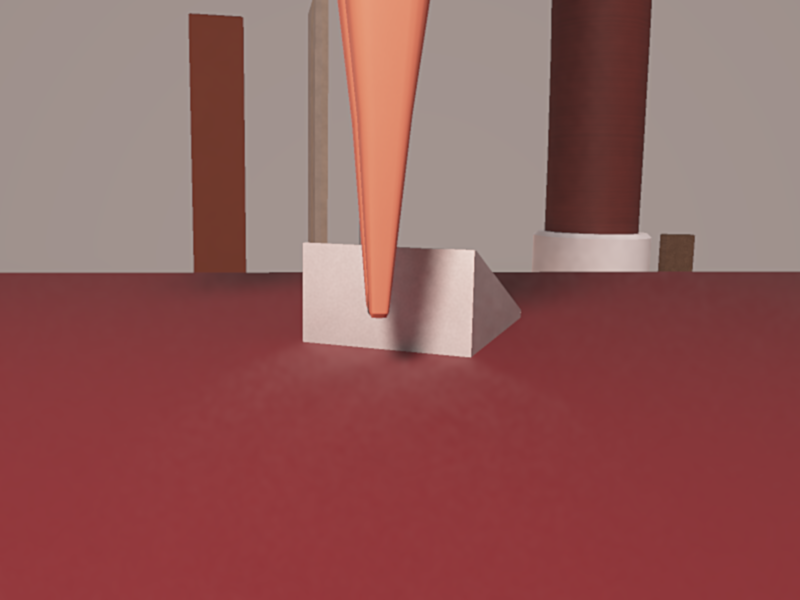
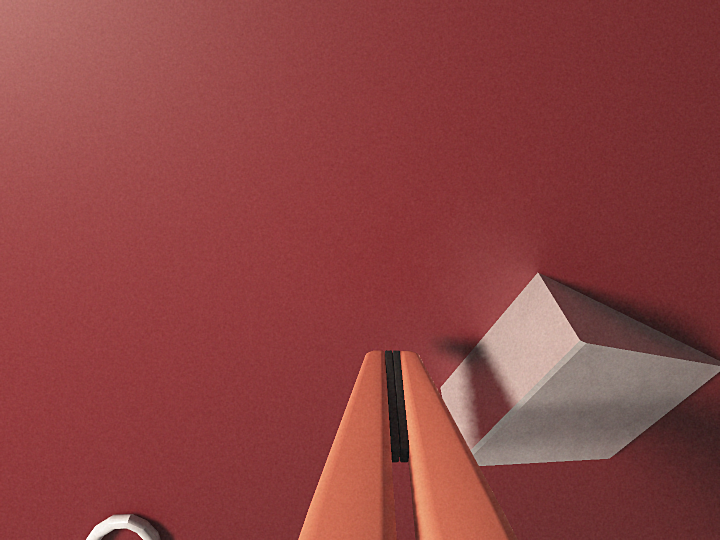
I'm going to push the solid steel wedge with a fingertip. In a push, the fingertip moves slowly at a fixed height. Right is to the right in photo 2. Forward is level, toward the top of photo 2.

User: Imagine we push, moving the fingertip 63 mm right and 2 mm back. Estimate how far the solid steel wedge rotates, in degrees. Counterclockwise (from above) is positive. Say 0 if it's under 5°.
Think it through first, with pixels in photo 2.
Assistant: The push goes from (392, 355) to (599, 361).
In photo 2, it goes mostly right.
The center of mass is at (564, 387). Projected to the push's height, it's at (570, 399).
The push's line passes above the center of mass.
Pushing right, above the center of mass, turns it clockwise.
Answer: -36

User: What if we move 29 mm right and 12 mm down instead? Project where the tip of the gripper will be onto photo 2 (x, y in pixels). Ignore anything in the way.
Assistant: (480, 331)

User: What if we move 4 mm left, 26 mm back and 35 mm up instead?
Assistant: (378, 518)
